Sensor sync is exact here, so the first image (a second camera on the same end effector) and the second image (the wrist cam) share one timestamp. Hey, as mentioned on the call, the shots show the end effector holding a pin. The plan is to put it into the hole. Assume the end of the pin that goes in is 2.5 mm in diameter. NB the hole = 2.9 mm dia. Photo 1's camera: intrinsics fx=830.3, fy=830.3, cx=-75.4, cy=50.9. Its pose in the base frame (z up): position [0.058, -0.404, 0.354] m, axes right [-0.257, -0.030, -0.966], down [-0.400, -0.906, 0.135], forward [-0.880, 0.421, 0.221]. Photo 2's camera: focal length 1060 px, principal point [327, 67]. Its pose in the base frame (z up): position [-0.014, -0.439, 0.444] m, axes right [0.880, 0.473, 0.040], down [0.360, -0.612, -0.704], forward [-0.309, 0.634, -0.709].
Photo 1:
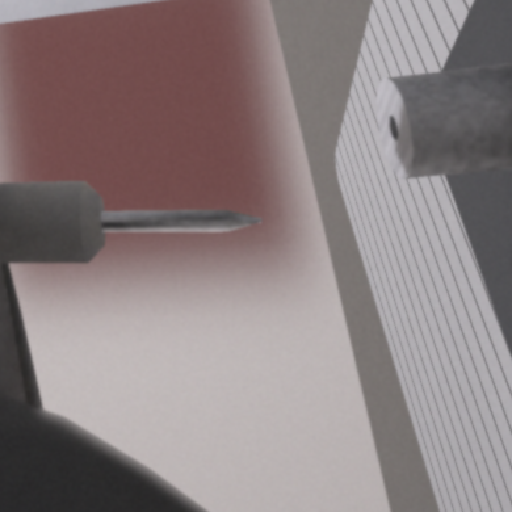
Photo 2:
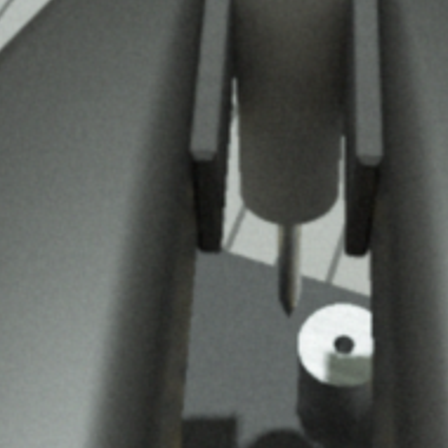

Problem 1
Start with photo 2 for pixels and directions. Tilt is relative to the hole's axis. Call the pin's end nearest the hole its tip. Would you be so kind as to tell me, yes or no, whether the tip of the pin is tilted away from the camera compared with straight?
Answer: No

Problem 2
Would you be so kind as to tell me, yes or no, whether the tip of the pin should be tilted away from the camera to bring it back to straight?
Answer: Yes

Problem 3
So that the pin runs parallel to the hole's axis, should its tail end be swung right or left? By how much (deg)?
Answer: right, 1°

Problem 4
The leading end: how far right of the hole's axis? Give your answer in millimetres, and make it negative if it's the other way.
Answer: -6.8

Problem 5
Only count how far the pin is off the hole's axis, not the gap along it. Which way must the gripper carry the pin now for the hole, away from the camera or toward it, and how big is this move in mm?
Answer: Away from the camera, 6.0 mm.

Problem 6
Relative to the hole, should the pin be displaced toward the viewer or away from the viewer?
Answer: Away from the viewer
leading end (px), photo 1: [261, 220]
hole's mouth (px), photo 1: [393, 128]
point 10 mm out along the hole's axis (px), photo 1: [299, 137]
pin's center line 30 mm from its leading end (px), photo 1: [9, 222]
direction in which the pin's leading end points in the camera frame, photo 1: [0.95, -0.07, -0.31]
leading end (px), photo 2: [288, 316]
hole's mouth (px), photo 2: [344, 344]
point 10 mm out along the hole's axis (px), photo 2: [348, 301]
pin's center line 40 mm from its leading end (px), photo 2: [291, 30]
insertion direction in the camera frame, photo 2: [-0.04, 0.70, 0.71]
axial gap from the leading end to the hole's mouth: 15.3 mm
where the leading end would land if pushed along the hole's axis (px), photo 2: [286, 384]
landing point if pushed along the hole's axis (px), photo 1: [405, 207]

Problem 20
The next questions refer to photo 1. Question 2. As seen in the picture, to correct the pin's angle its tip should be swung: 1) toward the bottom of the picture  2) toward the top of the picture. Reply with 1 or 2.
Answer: 2

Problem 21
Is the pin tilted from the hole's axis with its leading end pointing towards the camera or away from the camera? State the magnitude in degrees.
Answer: towards, 5°
